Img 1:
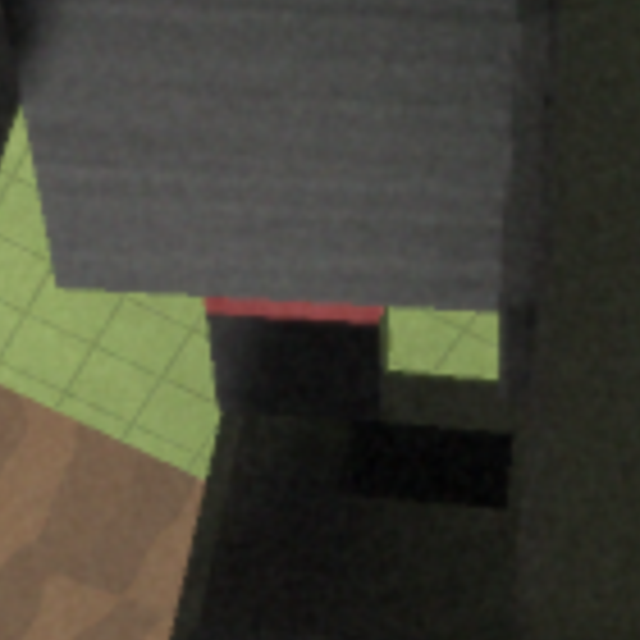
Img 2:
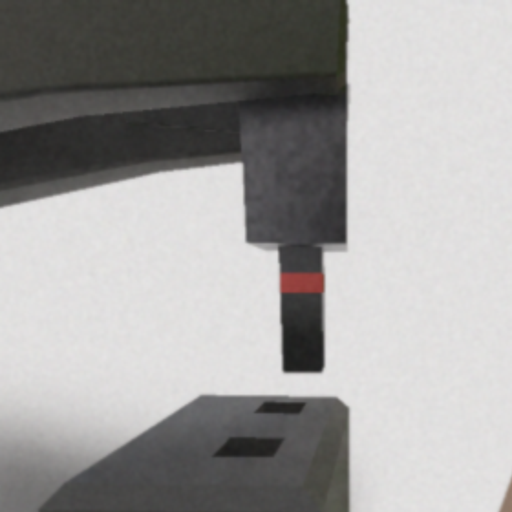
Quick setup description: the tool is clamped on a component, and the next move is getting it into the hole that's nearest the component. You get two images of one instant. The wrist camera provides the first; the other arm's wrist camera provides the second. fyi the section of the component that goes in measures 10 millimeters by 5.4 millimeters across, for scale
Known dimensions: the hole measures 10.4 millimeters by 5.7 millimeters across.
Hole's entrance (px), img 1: (426, 463)
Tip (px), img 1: (305, 383)
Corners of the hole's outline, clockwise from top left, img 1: (349, 418), (514, 433), (506, 509), (336, 494)
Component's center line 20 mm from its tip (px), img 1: (289, 158)
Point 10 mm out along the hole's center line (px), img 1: (428, 362)
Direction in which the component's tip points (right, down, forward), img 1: [-0.02, 0.73, 0.68]
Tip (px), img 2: (304, 370)
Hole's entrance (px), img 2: (281, 407)
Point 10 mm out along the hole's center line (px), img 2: (278, 323)
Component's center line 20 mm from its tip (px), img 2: (301, 200)
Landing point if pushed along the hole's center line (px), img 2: (305, 399)
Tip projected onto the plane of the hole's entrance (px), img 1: (307, 420)

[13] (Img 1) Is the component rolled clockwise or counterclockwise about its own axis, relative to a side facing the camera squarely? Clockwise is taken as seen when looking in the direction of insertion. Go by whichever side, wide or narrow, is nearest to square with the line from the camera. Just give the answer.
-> Clockwise

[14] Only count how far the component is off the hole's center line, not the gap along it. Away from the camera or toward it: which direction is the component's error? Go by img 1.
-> Away from the camera.

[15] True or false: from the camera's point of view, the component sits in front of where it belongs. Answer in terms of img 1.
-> False

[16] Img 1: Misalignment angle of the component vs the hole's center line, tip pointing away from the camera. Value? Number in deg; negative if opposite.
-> 0
